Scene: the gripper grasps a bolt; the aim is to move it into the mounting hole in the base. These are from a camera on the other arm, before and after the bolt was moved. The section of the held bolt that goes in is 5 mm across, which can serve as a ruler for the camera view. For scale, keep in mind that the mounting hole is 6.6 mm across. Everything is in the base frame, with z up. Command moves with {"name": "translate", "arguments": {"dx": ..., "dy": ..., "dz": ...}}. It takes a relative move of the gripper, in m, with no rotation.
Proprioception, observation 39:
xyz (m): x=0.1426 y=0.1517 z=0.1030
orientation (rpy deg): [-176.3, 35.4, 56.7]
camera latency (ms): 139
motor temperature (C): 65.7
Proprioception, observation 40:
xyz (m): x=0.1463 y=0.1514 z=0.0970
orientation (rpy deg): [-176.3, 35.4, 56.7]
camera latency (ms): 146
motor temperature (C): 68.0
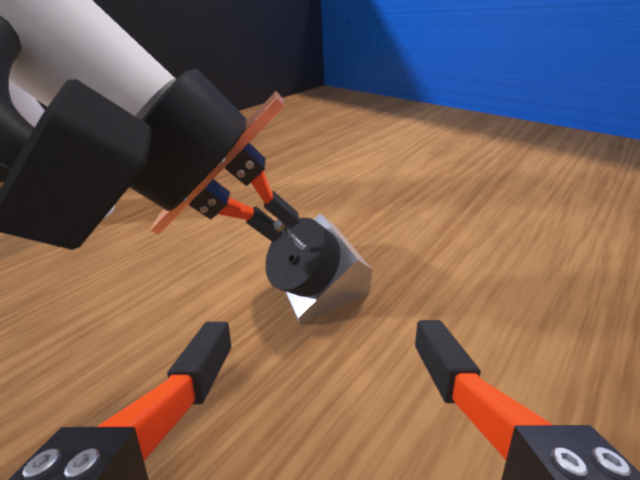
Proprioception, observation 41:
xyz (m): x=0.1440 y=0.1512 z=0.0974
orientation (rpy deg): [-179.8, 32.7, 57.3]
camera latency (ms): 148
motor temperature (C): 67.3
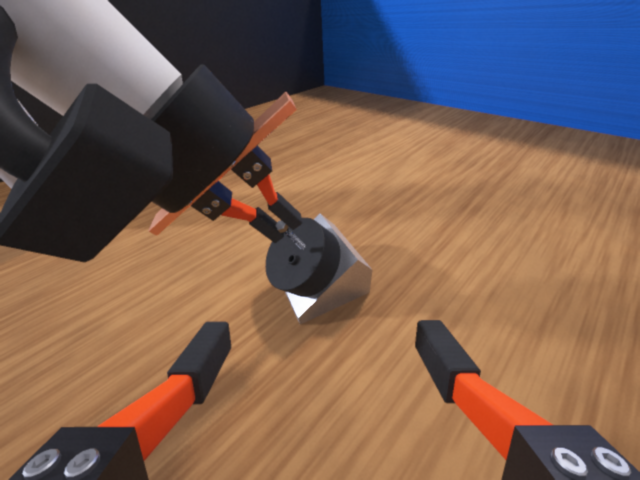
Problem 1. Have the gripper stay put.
{"name": "translate", "arguments": {"dx": 0.0000, "dy": 0.0000, "dz": 0.0000}}
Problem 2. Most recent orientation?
[-179.8, 32.7, 57.3]
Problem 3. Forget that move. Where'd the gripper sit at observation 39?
x=0.1426 y=0.1517 z=0.1030
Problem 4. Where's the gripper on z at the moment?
0.0974
